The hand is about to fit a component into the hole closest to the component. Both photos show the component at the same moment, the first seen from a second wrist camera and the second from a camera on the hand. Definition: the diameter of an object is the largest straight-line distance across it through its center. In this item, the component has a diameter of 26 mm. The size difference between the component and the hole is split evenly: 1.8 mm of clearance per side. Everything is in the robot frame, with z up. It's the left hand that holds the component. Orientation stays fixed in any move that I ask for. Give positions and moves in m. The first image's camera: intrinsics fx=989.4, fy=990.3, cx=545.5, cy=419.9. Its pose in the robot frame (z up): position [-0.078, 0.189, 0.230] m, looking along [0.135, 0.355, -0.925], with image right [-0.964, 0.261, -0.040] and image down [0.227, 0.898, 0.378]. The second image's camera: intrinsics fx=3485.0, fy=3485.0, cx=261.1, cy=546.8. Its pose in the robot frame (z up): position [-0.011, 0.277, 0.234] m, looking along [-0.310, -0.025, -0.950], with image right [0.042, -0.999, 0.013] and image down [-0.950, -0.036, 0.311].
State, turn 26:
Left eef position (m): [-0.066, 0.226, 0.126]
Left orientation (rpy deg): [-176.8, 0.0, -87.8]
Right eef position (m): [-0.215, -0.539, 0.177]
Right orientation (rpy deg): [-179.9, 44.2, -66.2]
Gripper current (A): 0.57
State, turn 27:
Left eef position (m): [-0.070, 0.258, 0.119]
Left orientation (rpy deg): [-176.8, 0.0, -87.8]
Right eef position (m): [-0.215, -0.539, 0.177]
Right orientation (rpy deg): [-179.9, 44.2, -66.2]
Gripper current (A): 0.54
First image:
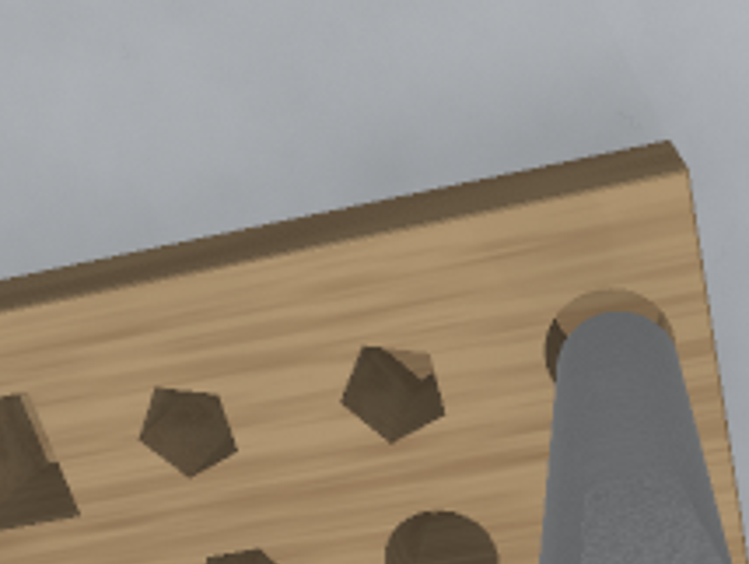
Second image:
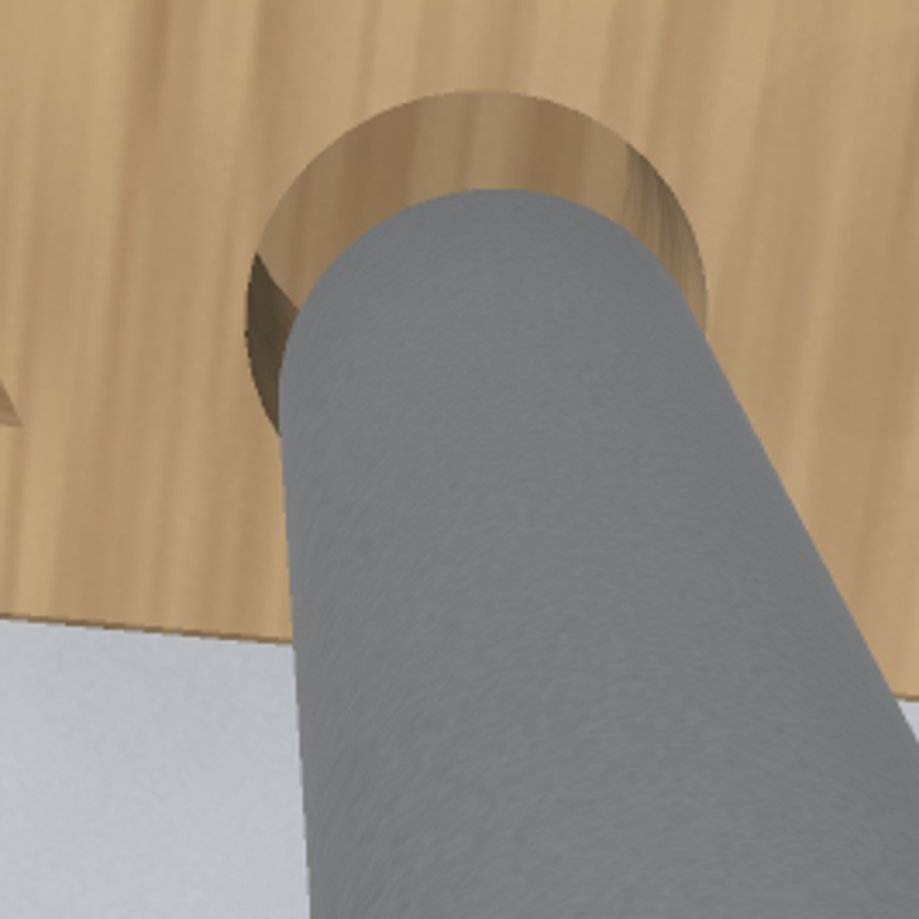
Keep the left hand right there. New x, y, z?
[-0.070, 0.258, 0.119]

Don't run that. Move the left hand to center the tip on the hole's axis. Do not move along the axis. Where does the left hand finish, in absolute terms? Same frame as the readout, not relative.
[-0.069, 0.258, 0.119]

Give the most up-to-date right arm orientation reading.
[-179.9, 44.2, -66.2]
